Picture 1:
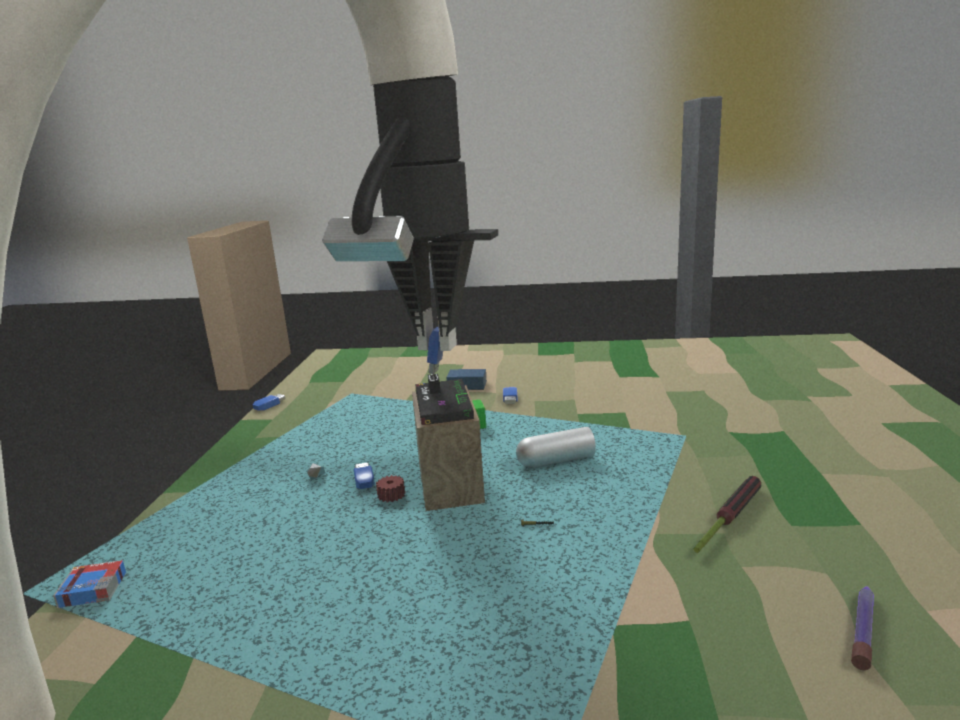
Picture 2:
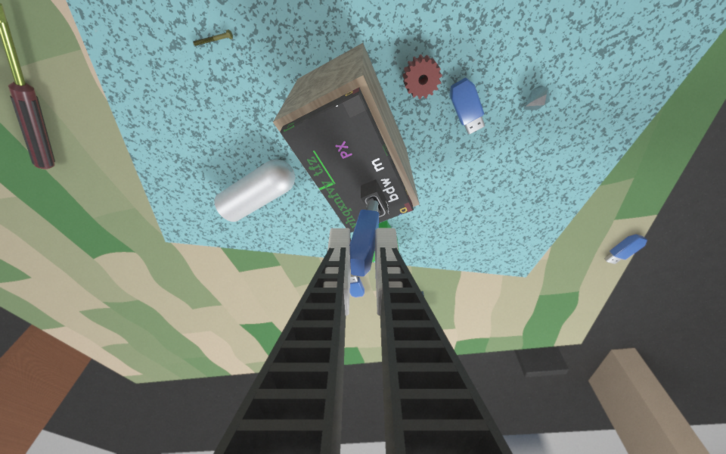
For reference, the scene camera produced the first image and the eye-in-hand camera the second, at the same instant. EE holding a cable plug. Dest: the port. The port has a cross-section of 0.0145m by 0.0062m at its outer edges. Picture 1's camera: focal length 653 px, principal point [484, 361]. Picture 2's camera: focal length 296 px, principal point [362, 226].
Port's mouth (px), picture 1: [433, 377]
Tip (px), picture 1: [433, 371]
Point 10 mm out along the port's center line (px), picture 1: [432, 367]
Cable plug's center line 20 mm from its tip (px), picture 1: [435, 350]
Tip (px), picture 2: [372, 210]
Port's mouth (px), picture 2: [375, 206]
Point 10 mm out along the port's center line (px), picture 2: [375, 218]
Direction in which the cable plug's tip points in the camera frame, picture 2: [0.19, -0.67, 0.72]
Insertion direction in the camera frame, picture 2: [0.00, -0.66, 0.75]
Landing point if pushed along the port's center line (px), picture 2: [372, 202]
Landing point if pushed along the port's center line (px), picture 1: [434, 378]

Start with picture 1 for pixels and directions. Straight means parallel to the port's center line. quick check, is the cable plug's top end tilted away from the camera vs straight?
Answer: no

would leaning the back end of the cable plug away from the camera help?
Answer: yes

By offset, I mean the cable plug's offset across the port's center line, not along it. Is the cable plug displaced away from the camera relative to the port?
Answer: No

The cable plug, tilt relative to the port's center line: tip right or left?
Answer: Left

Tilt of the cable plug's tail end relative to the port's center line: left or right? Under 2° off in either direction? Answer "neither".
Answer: Right

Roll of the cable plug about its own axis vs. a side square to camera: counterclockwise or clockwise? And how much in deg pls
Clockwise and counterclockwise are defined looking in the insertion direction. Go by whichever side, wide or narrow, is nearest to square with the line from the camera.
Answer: Can't tell exactly from this view: somewhere between 29.0° clockwise and 1.0° counterclockwise. I'd look again from closer, or from another side.

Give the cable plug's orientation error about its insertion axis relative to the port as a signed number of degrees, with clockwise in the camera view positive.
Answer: 25.5°

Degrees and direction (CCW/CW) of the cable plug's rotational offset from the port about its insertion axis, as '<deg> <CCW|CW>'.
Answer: 25.5 CW
